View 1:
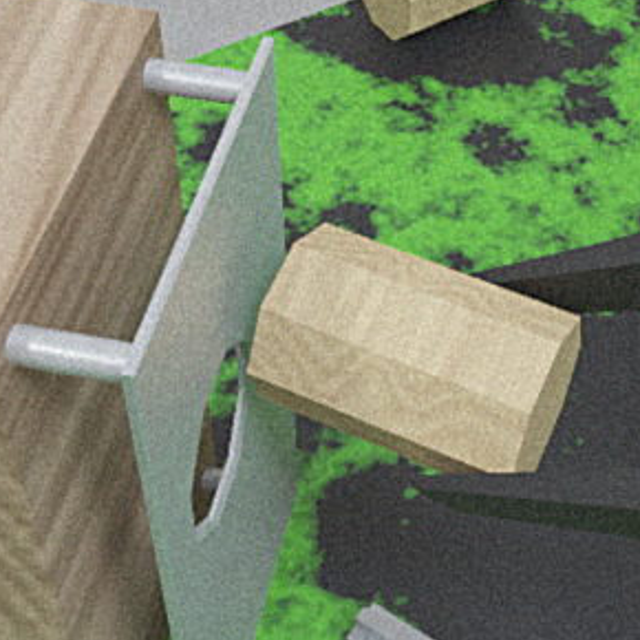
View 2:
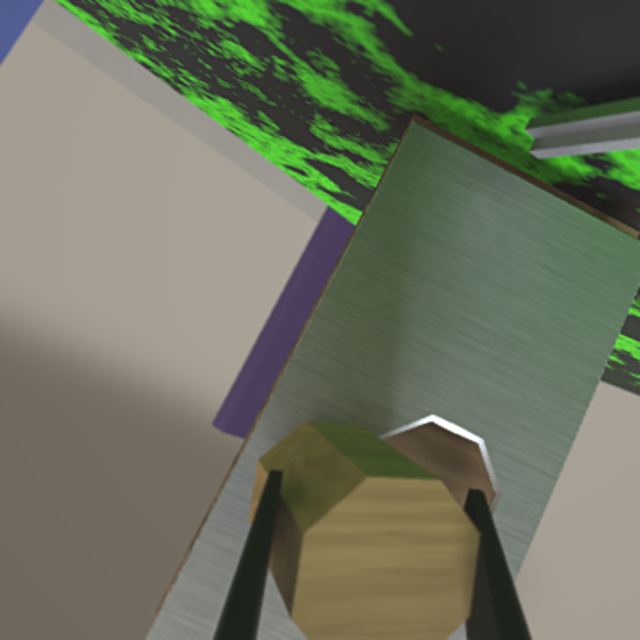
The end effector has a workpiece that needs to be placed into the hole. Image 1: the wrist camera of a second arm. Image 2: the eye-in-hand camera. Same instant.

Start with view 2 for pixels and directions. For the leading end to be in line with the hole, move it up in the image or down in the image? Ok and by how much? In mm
2.0 mm down

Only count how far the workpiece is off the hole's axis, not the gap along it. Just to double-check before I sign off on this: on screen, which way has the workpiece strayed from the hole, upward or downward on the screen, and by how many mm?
Upward, 2.0 mm

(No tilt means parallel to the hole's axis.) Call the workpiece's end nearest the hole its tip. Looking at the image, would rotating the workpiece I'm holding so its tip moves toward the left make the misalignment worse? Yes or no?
Yes

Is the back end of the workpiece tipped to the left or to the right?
right

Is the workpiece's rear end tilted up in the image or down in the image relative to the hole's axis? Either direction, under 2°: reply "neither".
down

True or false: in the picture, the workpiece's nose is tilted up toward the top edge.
True

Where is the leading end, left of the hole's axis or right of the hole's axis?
left

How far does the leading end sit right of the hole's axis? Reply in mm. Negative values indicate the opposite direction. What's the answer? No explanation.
-21.2
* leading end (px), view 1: (293, 310)
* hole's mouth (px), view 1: (222, 438)
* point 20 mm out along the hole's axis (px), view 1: (355, 462)
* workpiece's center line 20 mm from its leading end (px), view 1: (412, 357)
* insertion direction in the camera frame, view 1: [-0.98, -0.15, 0.13]
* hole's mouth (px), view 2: (428, 492)
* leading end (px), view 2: (322, 491)
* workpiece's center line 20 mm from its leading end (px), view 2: (350, 525)
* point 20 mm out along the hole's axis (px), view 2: (444, 514)
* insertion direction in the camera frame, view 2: [-0.18, 0.14, 0.97]
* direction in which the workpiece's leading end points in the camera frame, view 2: [-0.39, 0.04, 0.92]
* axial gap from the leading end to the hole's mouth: 5.9 mm
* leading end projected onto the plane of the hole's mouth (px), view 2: (322, 486)
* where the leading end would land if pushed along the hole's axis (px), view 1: (255, 304)

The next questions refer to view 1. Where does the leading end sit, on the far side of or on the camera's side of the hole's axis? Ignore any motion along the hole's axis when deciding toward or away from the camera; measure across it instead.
far side

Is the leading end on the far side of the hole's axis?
yes

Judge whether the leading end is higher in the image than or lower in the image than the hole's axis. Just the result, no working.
higher

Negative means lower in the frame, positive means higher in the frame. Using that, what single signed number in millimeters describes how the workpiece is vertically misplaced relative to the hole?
+20.4 mm
